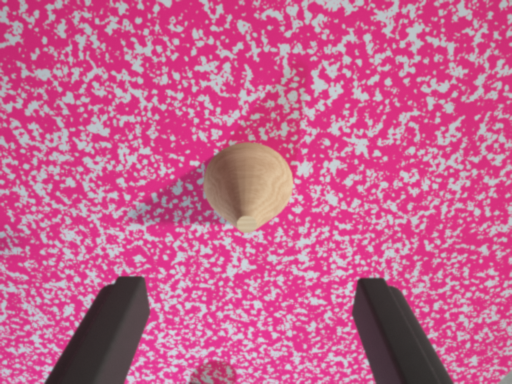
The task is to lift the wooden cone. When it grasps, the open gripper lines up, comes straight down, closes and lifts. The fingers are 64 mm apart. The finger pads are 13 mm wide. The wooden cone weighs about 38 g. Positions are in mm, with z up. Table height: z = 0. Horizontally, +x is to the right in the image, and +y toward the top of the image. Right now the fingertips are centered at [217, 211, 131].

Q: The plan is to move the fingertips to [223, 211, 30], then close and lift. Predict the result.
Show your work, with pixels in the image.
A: Open fingertips: [209, 174] and [318, 175]
Their height above the table: 30 mm
Way in: clear.
The fingers overlap it by 4 mm from their tips.
They only catch its edge, so the first finger pushes it aside.
Answer: A finger catches its edge, and pushes it aside.
